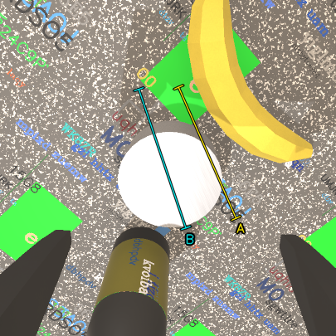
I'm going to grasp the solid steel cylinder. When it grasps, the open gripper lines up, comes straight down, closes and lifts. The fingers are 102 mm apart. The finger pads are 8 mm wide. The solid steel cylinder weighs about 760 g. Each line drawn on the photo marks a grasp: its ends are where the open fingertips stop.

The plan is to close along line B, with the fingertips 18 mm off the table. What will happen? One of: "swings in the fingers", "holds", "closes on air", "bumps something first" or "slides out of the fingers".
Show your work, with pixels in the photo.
Open fingertips: (138, 89) and (185, 227)
Way in: clear.
The fingers overlap it by 10 mm from their tips.
Width at the pads: 66 mm
Once gripped, the pads press on it head-on.
Weight: about 760 g
Center of mass: (170, 173), 2 mm horizontally from the middle of where it's gripped
The pads can hold that.
Answer: holds
